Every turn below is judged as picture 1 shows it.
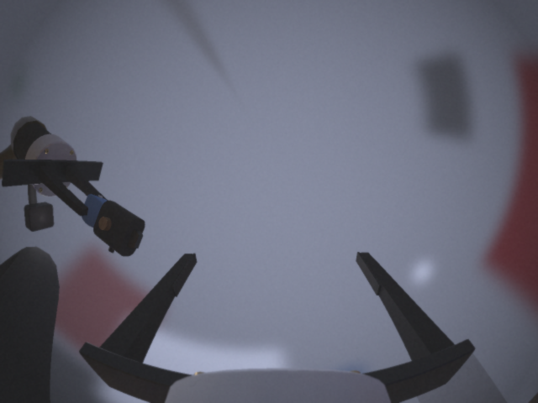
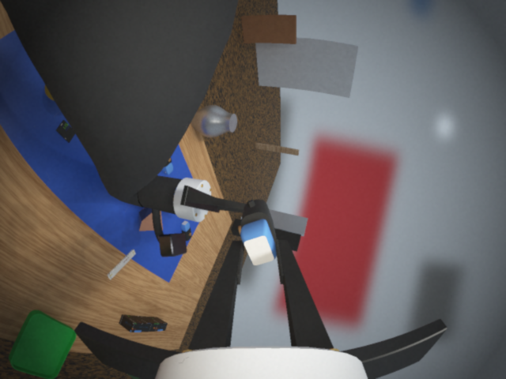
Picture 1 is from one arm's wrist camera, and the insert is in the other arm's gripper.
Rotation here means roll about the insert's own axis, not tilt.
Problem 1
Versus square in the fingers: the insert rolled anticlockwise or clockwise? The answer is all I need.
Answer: clockwise
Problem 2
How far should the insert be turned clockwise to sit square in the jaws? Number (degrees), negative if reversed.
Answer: -19
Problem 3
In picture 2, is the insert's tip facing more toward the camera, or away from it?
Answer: away
